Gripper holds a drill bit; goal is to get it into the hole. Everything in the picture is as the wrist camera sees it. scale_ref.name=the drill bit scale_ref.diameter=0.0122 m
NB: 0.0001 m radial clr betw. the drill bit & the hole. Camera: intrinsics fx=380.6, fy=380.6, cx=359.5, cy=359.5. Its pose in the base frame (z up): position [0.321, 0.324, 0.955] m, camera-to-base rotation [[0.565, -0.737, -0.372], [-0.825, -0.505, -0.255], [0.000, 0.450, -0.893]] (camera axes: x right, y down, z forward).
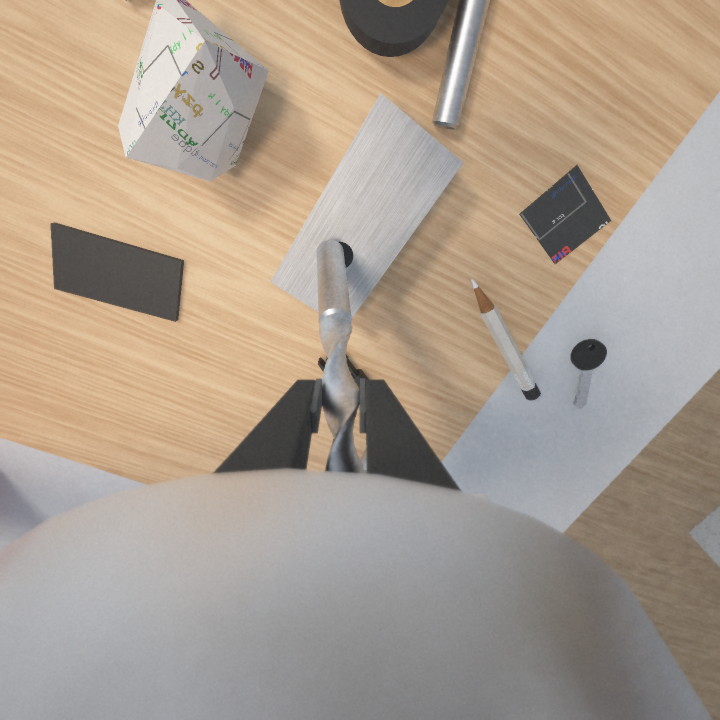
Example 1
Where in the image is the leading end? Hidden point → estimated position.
(330, 250)
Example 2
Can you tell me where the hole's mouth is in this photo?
(339, 255)
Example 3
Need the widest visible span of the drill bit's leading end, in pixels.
22 px
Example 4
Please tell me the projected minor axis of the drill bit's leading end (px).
19 px
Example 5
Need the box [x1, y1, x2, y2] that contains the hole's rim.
[326, 241, 353, 269]
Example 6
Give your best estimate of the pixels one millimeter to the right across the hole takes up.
2.2
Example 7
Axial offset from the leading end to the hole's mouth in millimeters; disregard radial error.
Can't tell exactly from nearly end-on: about 0 to 12 mm. A side view would settle it.
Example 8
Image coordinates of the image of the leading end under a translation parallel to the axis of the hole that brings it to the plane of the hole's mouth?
(330, 249)
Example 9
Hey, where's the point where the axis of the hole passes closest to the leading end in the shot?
(339, 256)
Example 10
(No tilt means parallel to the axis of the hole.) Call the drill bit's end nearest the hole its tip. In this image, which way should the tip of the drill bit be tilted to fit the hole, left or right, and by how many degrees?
Right, 5.4 degrees
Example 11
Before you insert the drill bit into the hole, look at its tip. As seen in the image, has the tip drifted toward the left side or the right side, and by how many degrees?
The left side, 5.4 degrees
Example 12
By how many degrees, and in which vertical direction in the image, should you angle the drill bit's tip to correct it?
20.3° down
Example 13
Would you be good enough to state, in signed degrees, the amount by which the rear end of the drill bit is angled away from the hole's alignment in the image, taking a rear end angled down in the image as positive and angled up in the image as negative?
+20.3°
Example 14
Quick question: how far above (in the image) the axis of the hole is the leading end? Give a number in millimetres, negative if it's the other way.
+2.6
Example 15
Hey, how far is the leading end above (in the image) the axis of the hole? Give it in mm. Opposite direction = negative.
+2.6
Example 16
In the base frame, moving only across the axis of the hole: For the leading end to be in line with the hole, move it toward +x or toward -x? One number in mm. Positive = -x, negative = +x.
-0.3
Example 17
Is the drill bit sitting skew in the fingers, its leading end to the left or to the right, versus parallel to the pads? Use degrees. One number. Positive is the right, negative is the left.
-5.4
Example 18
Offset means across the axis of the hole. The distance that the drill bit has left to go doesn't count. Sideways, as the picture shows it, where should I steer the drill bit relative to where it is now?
Further right
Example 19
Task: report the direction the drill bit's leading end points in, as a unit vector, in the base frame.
[0.23, 0.27, -0.93]
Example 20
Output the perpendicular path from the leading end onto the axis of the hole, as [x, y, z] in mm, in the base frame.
[0.3, -5.0, 0.0]
